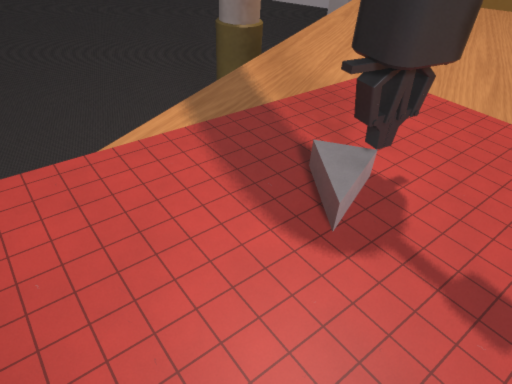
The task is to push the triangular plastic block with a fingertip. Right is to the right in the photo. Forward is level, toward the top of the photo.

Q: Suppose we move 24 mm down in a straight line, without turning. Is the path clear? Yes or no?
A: No
